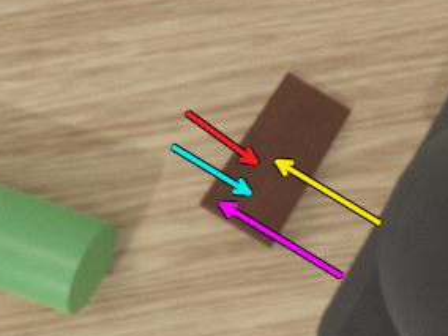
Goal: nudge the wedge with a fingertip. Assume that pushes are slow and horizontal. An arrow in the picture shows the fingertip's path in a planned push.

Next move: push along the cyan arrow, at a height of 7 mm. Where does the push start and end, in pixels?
From [173, 147] to [248, 192]

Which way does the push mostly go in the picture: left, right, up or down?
right

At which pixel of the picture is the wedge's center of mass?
[269, 172]

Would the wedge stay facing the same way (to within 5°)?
No.
